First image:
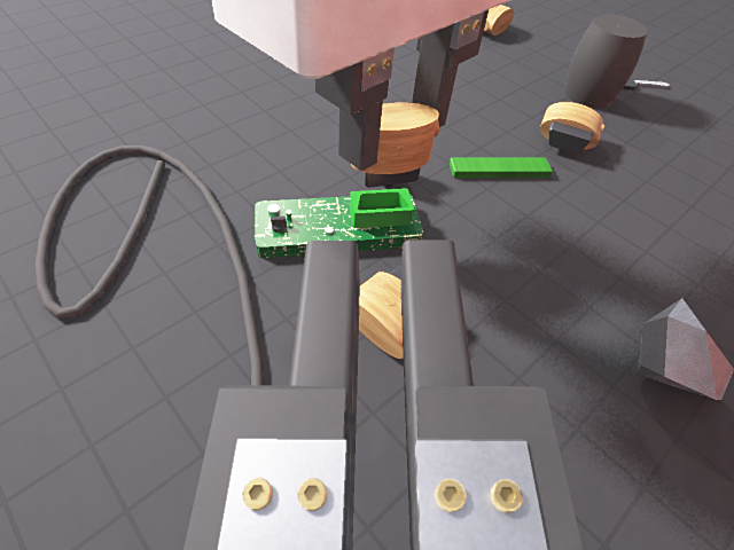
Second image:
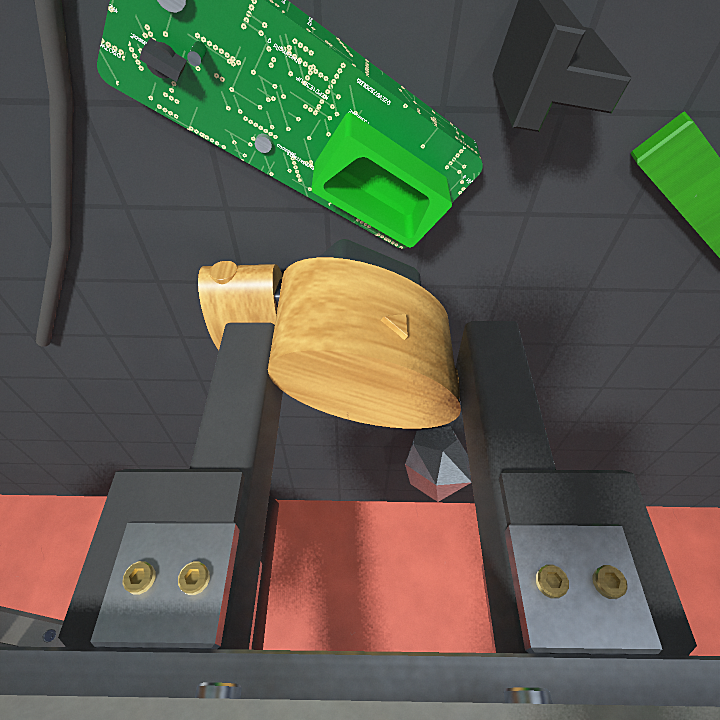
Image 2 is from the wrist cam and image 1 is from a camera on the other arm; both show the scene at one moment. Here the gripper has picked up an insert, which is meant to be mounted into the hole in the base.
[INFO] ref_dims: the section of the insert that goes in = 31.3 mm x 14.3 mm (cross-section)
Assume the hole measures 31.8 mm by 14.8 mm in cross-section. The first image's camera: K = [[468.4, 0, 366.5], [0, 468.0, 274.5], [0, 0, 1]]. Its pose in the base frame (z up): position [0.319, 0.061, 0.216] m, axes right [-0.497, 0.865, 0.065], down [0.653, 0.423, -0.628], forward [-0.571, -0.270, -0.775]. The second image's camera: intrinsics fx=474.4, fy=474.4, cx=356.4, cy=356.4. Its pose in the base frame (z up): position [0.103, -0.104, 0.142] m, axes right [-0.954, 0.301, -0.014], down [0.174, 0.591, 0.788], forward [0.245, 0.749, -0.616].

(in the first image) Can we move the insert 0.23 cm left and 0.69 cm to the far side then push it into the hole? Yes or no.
No. Twist the insert 6° clockwise, as seen from its back end. Then make that move, and guide it straight in.
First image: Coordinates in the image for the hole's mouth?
(381, 200)
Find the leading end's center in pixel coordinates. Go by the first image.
(388, 176)
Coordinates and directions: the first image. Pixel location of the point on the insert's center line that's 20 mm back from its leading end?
(392, 147)
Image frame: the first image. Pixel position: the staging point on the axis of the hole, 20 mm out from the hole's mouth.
(384, 174)
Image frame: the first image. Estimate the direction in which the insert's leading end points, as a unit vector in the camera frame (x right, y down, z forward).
[-0.06, 0.63, 0.78]
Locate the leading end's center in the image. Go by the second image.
(369, 271)
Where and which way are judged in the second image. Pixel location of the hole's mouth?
(382, 197)
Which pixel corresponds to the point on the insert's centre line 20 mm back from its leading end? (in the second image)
(369, 328)
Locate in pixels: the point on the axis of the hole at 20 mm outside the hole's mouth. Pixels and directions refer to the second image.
(383, 242)
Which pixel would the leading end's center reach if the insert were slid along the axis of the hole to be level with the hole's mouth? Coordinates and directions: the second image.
(369, 216)
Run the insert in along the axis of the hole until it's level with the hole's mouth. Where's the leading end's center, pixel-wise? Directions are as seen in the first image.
(384, 208)
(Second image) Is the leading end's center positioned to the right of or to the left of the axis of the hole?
Left
